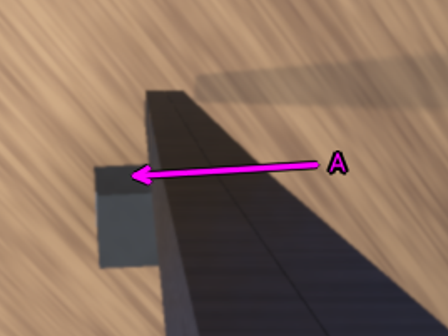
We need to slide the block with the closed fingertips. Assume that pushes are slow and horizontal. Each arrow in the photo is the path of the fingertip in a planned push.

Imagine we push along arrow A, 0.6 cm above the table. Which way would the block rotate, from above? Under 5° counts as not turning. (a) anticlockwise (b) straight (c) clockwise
a
